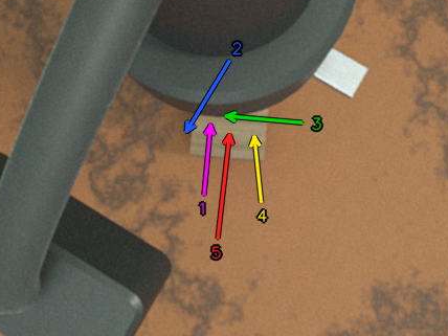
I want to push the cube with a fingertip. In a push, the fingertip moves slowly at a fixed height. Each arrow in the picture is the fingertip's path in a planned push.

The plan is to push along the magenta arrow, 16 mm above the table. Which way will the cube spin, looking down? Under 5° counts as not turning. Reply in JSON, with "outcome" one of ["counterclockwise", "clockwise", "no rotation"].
{"outcome": "clockwise"}

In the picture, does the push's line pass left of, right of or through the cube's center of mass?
Left of it

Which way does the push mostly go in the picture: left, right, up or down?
up

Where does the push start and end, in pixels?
From [204, 194] to [210, 125]
